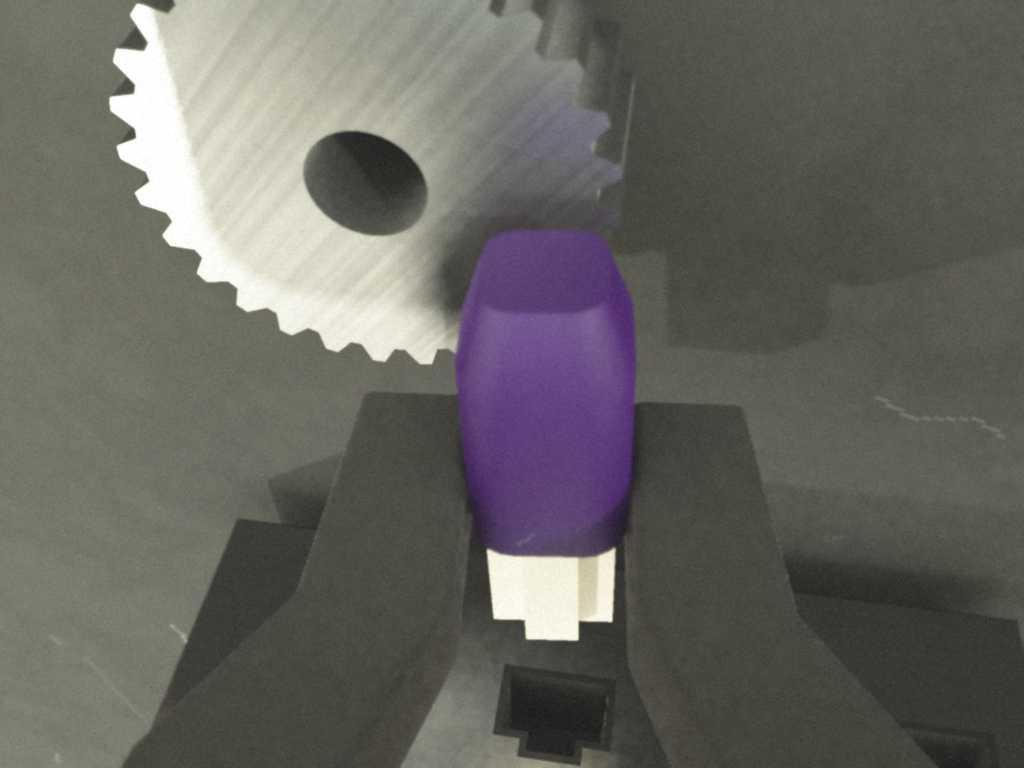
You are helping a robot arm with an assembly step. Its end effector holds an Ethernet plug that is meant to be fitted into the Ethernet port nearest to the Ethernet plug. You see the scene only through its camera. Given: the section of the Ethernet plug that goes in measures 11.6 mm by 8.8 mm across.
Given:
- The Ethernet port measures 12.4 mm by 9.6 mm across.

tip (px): (553, 593)
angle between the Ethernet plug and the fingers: 95°

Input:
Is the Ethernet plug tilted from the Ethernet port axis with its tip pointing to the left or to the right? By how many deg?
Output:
3° right
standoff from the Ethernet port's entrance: 27.3 mm
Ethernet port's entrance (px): (555, 706)

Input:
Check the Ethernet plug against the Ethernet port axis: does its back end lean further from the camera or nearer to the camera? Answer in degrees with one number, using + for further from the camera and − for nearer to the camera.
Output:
5

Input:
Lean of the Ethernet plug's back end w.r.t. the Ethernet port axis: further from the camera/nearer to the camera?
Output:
further
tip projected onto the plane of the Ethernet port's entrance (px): (547, 708)

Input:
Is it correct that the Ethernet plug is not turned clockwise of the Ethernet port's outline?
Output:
Yes

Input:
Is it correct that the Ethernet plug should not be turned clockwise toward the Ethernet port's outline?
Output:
No
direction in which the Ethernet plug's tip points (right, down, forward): [0.05, 0.73, 0.68]

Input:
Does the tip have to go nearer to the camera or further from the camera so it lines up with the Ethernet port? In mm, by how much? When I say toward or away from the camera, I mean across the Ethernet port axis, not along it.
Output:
0.3 mm further

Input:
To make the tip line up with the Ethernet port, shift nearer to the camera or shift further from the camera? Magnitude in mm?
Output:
0.3 mm further

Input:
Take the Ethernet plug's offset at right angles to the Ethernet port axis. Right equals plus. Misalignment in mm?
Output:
-0.9 mm

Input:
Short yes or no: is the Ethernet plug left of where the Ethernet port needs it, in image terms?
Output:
Yes
